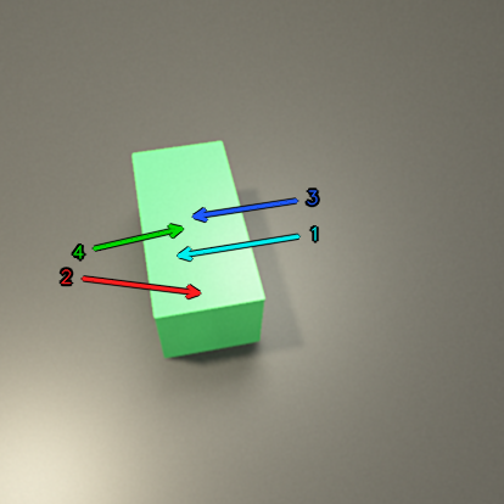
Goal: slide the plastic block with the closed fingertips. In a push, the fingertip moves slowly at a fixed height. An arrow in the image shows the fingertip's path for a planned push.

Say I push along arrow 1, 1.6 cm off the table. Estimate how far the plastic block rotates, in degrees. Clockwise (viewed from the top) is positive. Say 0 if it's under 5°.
0
